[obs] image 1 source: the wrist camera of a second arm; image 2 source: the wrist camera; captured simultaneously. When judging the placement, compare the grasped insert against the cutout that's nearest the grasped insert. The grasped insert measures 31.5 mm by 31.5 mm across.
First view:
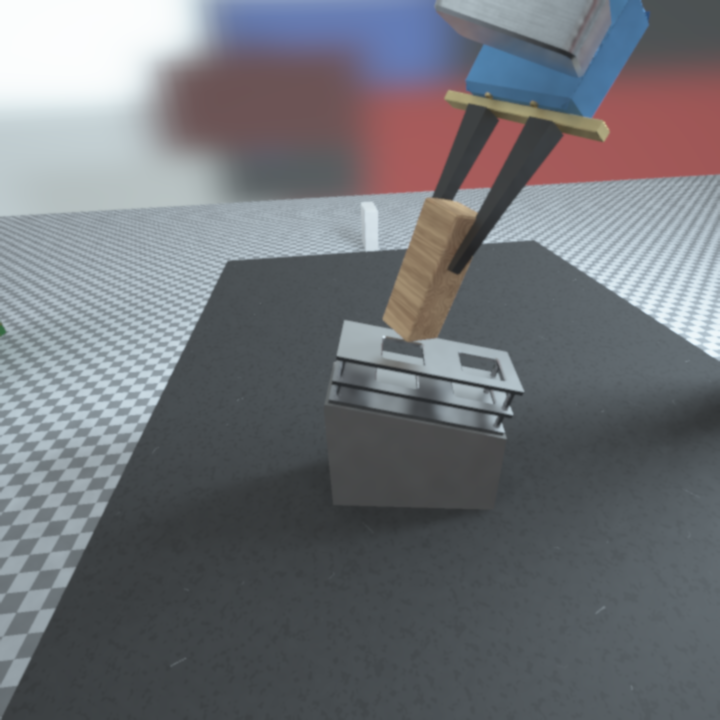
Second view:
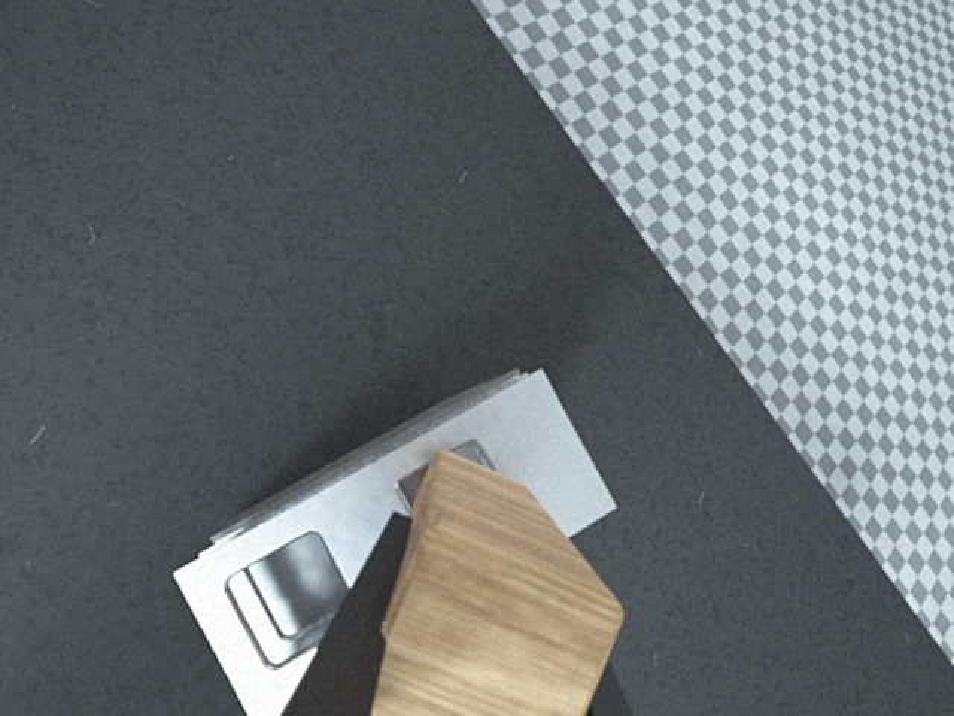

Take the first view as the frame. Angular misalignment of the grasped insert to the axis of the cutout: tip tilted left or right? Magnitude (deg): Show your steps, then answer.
Tip at [409, 329]
50 mm back along its center line: [434, 266]
If it were straight, that would be at [427, 265]
The difference has a component of 7.2 px right
At about 1.49 px/mm, that's 7.2 / 1.49 = 4.8 mm
Its tail end leans asin(4.8 / 50) = 6° that way, so its tip points left
Answer: left, 6°
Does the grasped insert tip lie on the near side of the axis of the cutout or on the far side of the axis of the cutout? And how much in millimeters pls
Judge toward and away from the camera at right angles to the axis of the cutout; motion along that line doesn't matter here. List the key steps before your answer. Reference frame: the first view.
Tip at [409, 329], cutout at [403, 350]
Gap along the axis ≈ 18.1 mm
Pushed straight in, it lands at [403, 350]
Its miss has a component of 0.1 px to the far side
Scale that way ≈ 0.65 px/mm
Offset = 0.1 / 0.65 = 0.2 mm
Answer: far side, 0.2 mm
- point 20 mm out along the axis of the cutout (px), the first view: [410, 327]
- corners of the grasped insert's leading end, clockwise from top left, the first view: [382, 320], [411, 317], [435, 338], [406, 342]
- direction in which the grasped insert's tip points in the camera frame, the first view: [-0.28, 0.80, 0.53]
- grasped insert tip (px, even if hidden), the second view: [464, 514]
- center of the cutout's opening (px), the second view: [457, 503]
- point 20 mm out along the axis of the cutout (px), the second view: [464, 514]
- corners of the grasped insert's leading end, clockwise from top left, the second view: [440, 451], [526, 488], [488, 577], [401, 539]
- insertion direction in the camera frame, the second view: [-0.14, 0.09, 0.99]
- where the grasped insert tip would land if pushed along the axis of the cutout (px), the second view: [457, 503]
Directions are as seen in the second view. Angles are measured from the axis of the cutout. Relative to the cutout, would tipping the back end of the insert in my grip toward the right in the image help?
Yes
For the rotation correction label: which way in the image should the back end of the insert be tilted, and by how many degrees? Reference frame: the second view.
Right, 5°
